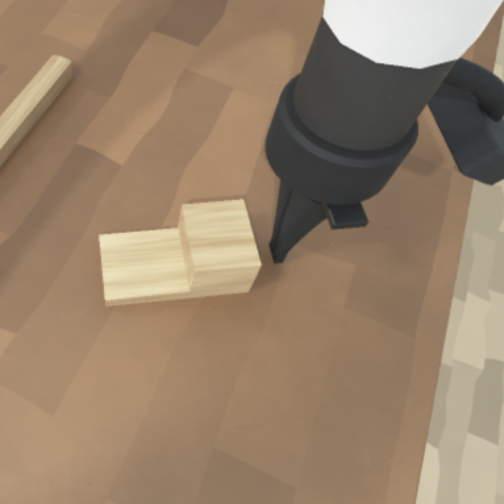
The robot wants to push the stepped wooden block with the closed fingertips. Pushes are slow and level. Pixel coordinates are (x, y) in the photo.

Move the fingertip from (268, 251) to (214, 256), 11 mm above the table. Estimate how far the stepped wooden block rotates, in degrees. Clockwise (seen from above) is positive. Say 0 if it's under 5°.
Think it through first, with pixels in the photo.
In the photo, it goes mostly left.
The center of mass is at (197, 253). Projected to the push's height, it's at (195, 257).
The push's line passes through the center of mass.
Pushing left, through the center of mass, slides it with almost no turn.
Answer: 0
